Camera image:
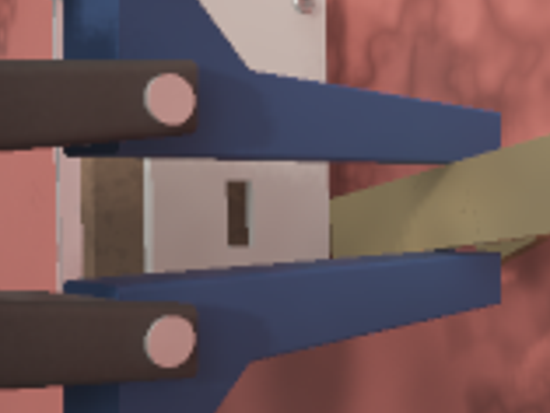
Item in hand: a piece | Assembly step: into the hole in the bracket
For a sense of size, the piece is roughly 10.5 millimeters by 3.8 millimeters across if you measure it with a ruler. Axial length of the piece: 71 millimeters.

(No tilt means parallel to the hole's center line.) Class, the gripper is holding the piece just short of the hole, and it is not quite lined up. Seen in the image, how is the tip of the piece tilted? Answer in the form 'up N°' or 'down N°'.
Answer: down 5°
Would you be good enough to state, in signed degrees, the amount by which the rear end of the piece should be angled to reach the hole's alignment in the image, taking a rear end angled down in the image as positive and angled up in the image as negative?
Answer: +5°
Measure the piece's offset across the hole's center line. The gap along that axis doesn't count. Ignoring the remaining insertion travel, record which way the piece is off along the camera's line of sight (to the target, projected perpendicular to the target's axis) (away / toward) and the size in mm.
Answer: Away, 6.4 mm
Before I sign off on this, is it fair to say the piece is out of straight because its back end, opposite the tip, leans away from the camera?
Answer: No
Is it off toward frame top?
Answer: No
